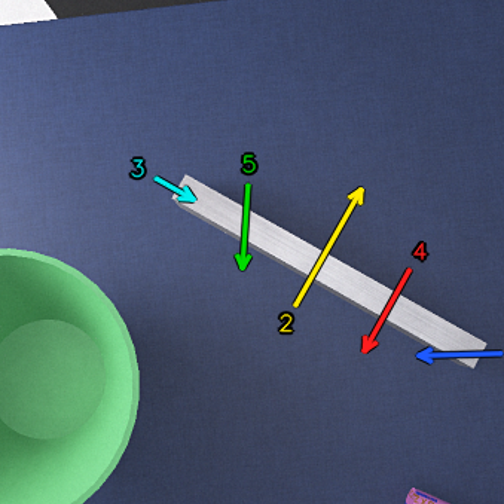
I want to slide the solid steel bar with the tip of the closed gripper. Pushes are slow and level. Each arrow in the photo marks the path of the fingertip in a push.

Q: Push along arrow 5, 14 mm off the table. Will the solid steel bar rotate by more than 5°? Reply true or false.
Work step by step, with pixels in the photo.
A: The push goes from (248, 185) to (242, 267).
In the photo, it goes mostly down.
The center of mass is at (326, 272).
The push's line passes left of the center of mass.
Pushing down, left of the center of mass, turns it counterclockwise.
Answer: true
